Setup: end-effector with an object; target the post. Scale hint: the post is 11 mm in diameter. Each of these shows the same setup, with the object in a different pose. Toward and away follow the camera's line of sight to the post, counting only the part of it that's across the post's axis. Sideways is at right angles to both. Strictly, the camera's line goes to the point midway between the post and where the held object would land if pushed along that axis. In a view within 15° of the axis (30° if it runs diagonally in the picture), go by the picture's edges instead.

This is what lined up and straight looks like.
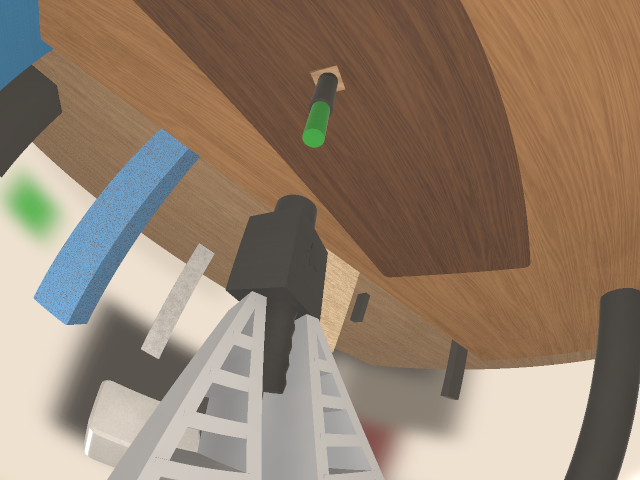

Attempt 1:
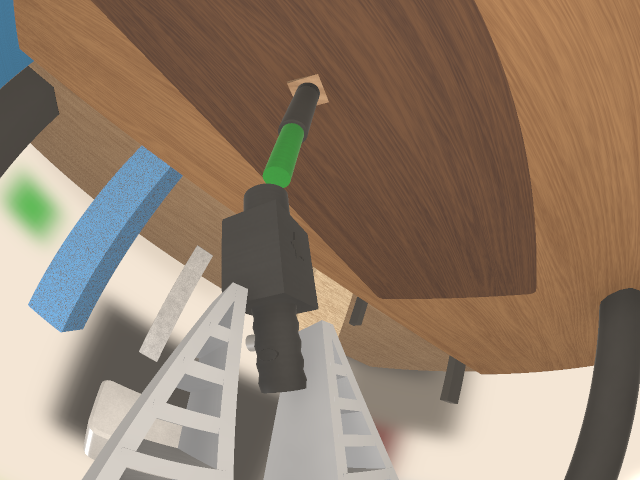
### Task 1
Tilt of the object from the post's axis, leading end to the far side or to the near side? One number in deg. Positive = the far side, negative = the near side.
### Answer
-4.9

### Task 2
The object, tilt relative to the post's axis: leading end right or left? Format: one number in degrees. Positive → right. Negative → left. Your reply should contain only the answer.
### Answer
-17.5

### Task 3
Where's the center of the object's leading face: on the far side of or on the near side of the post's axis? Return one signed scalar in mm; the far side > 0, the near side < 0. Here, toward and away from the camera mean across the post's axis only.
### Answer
-2

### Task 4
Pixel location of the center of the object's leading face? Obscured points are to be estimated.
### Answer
(265, 197)

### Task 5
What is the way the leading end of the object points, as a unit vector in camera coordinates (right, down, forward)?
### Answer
[-0.15, -0.88, 0.45]

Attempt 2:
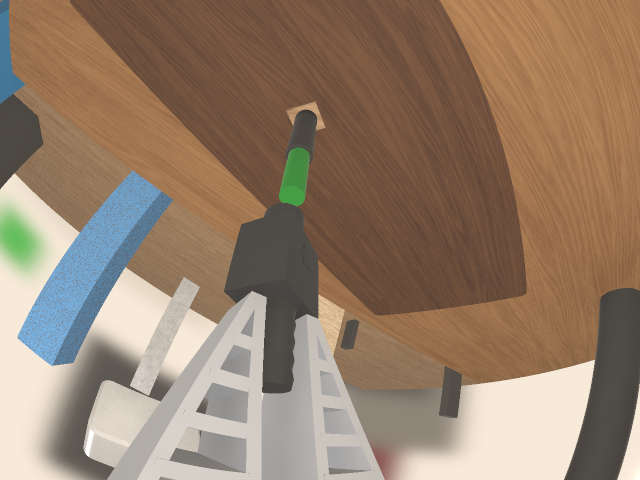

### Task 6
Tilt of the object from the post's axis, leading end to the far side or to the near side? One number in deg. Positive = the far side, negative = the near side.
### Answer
1.8

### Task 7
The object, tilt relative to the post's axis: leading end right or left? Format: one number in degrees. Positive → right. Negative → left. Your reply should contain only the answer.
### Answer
-1.9

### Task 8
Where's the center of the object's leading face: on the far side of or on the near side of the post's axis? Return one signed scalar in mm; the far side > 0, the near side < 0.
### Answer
-1

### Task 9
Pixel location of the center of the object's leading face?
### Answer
(284, 218)

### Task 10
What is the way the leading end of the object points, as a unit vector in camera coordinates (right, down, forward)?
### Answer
[-0.01, -0.71, 0.70]

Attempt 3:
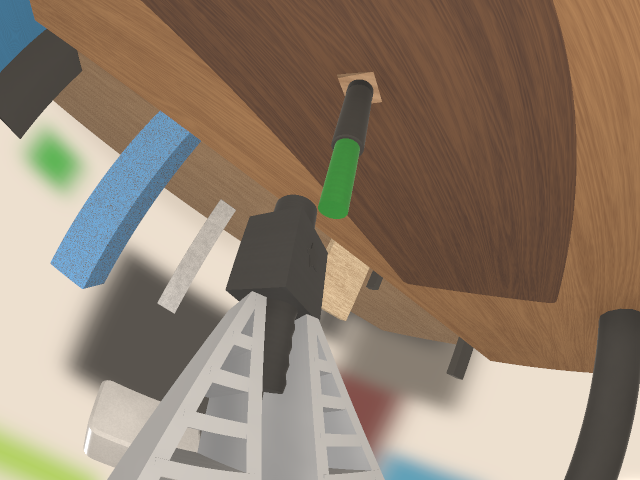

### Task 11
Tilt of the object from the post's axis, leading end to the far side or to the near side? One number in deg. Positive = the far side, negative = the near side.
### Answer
9.9

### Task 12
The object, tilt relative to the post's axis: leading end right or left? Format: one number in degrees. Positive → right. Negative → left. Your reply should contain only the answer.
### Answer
-4.2

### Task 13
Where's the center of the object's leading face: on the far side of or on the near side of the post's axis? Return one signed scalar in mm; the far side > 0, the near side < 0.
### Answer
3

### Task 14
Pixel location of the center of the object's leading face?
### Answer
(296, 209)

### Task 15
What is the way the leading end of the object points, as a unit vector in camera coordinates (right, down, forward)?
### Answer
[0.11, -0.79, 0.61]

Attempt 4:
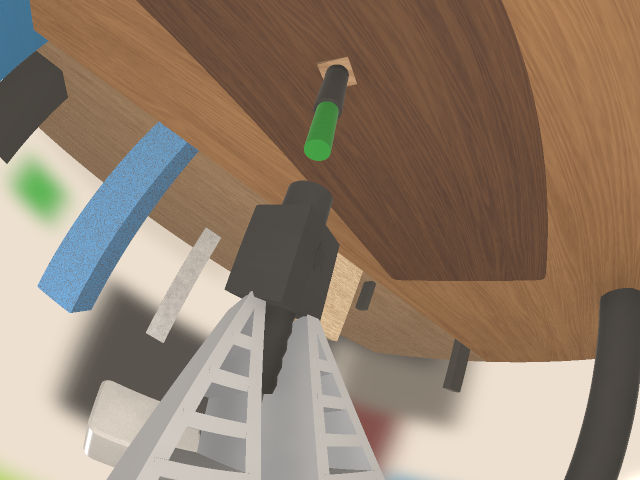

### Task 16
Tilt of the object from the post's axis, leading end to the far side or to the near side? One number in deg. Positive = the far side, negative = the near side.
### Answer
-11.3

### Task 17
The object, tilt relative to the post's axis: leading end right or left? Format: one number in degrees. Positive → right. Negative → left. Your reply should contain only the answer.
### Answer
4.2

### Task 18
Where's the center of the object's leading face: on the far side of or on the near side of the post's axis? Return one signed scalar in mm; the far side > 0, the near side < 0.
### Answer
-3

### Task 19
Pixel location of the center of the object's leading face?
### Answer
(310, 194)

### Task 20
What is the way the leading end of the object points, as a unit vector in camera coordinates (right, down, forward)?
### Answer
[0.25, -0.89, 0.39]

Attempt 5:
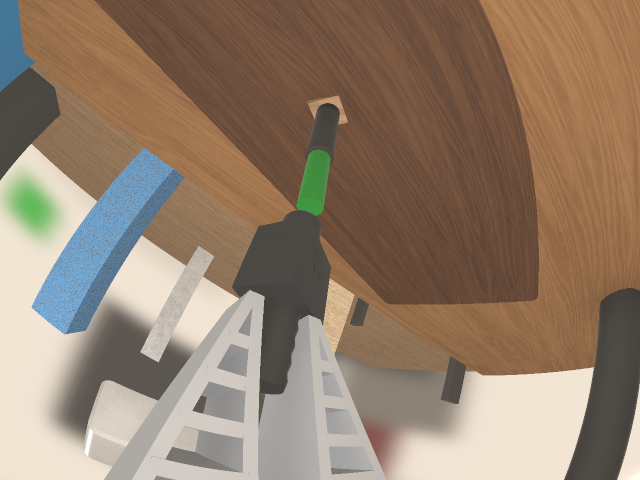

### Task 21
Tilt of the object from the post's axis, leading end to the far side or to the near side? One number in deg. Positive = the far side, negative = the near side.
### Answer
10.3

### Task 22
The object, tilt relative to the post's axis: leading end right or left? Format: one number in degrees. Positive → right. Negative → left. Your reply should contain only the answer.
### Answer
2.8

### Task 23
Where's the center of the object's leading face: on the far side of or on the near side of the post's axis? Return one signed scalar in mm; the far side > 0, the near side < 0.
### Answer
0

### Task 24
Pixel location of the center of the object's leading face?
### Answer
(302, 226)

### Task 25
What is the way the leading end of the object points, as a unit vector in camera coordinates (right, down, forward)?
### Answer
[0.13, -0.66, 0.74]

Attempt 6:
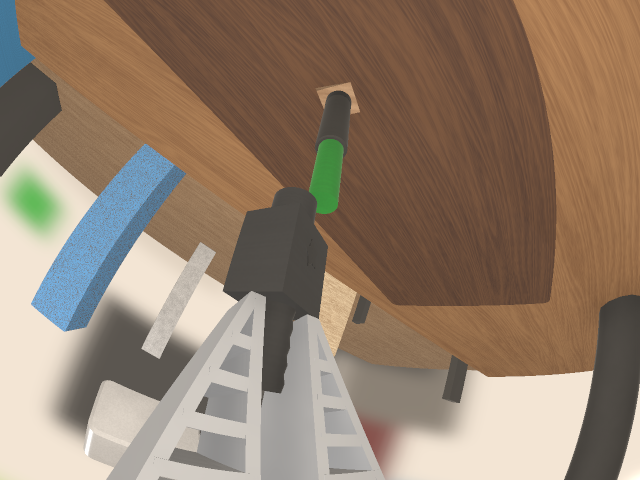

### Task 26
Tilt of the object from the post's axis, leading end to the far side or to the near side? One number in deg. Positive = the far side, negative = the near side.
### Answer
-5.0

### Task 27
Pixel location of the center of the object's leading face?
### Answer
(295, 201)

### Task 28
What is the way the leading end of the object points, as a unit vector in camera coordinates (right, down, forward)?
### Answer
[0.12, -0.84, 0.53]

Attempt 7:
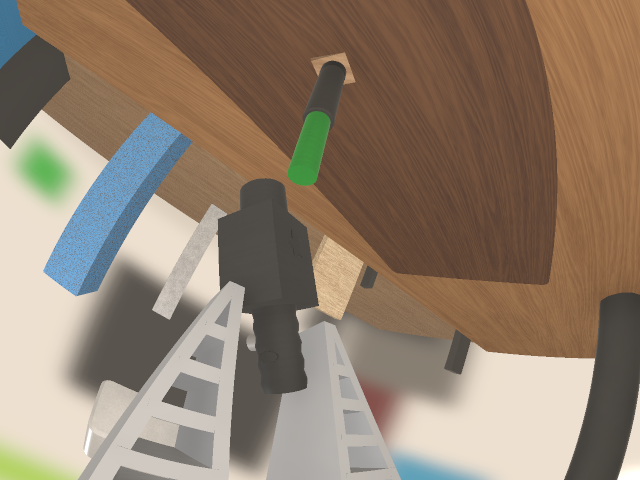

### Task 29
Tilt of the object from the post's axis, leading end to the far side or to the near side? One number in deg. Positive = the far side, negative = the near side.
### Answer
-1.7

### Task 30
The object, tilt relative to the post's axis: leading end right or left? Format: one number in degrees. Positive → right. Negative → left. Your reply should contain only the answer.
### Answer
-20.0

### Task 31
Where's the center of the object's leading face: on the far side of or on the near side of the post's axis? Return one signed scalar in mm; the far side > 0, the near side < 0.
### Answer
-1

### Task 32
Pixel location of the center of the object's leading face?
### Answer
(262, 191)

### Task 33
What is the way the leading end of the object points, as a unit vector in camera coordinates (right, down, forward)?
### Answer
[-0.16, -0.92, 0.36]
